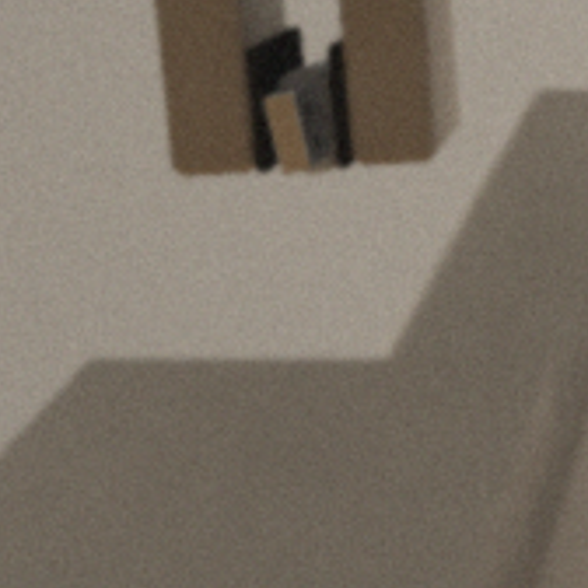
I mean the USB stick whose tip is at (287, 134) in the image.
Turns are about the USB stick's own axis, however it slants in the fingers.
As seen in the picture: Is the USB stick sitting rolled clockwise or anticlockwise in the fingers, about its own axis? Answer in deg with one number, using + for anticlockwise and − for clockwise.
9.7
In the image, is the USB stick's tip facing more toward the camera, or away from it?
Toward
